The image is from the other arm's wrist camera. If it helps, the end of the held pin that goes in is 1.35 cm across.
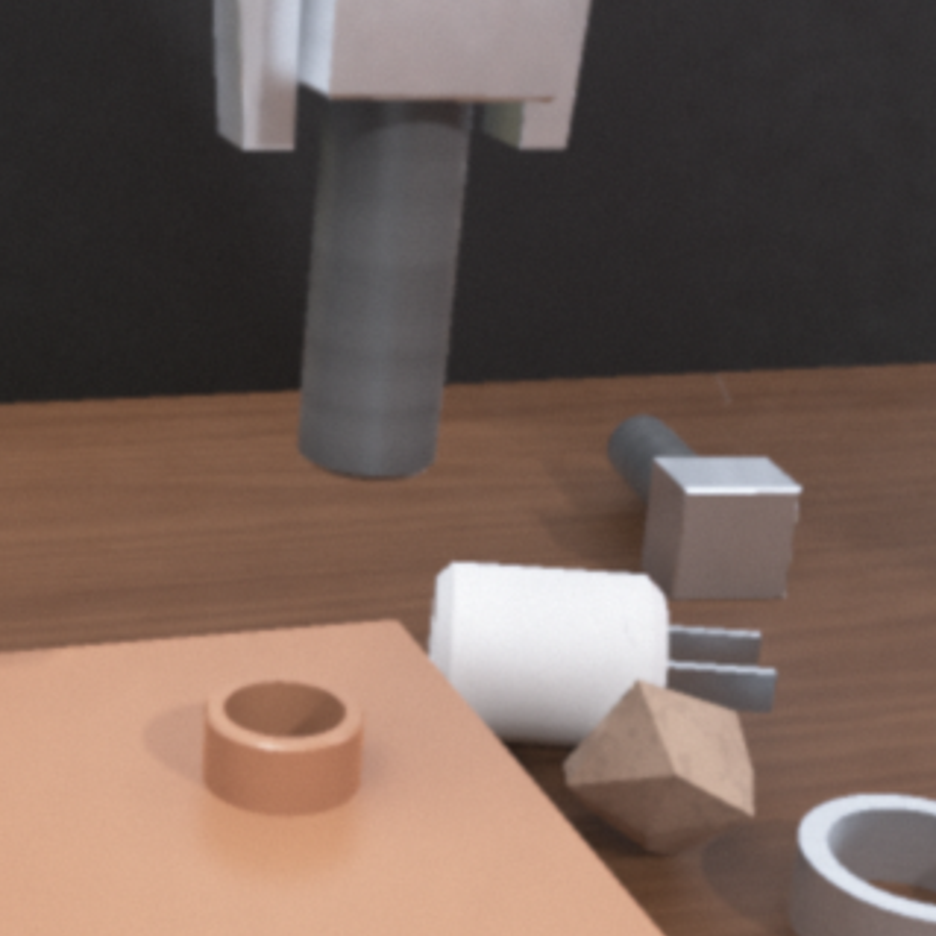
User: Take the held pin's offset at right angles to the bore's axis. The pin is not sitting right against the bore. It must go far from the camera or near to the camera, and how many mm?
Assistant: Far from the camera, by 14.4 mm.
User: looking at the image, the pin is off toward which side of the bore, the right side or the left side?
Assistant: the right side
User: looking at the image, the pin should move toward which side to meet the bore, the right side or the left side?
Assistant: the left side
